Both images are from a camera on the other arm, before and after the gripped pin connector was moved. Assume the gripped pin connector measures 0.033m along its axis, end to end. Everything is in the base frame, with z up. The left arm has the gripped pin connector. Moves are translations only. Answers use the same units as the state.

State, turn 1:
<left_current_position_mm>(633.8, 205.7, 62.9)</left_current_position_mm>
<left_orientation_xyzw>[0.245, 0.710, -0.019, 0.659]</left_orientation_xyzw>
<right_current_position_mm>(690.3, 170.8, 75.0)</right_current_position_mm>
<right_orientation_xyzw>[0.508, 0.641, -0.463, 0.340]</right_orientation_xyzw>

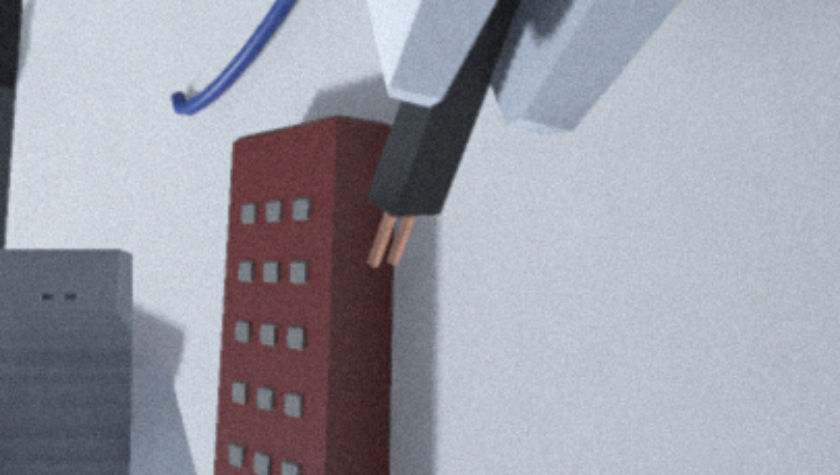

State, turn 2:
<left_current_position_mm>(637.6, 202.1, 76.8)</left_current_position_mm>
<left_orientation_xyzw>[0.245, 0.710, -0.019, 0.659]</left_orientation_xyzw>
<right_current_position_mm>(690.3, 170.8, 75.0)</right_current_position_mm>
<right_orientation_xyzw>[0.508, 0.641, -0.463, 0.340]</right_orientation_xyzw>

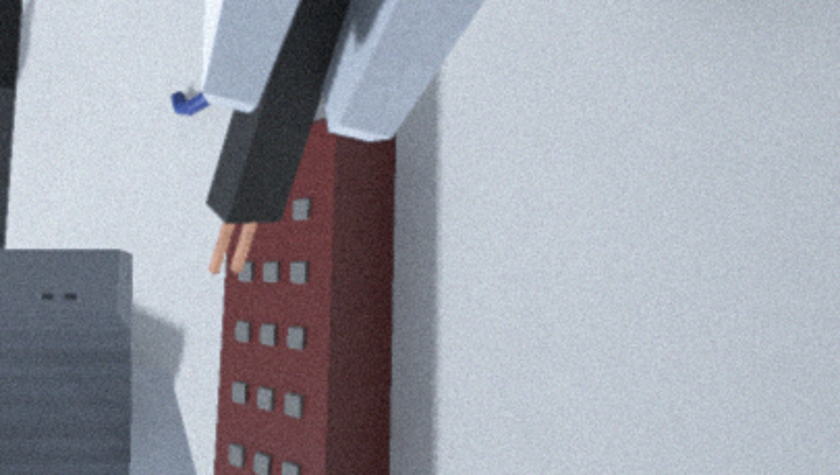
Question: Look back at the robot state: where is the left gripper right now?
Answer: (637.6, 202.1, 76.8)
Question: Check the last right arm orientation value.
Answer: [0.508, 0.641, -0.463, 0.340]
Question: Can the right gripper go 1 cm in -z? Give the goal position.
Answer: (690.3, 170.8, 65.0)
